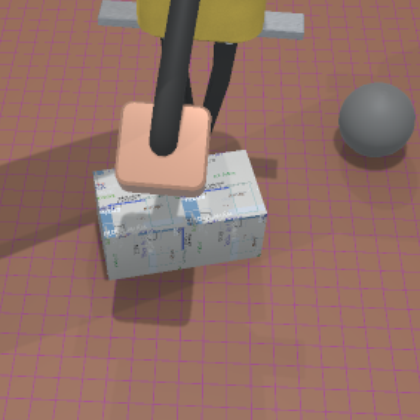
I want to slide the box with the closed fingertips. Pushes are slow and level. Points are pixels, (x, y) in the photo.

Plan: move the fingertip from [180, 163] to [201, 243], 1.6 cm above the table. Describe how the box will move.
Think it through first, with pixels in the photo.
In the photo, it goes mostly down.
The center of mass is at [177, 214]. Projected to the push's height, it's at [177, 220].
The push's line passes right of the center of mass.
Pushing down, right of the center of mass, turns it clockwise.
Answer: It slides, and turns clockwise by about 45° (seen from above).
